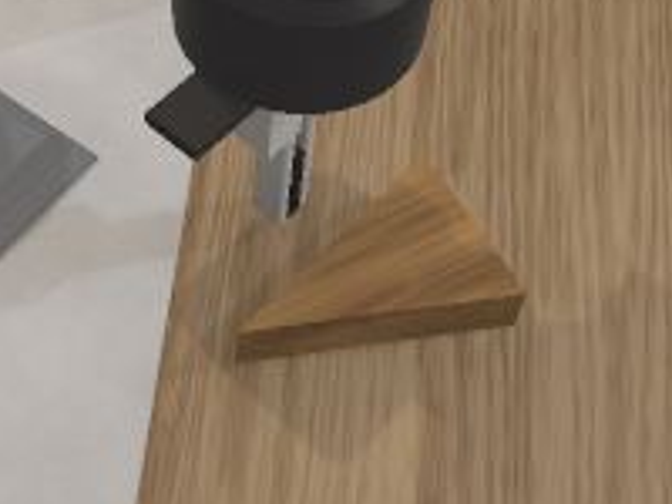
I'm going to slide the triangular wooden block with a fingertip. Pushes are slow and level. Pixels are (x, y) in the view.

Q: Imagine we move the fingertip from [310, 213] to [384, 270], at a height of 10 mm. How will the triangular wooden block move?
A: It slides along with almost no turn.
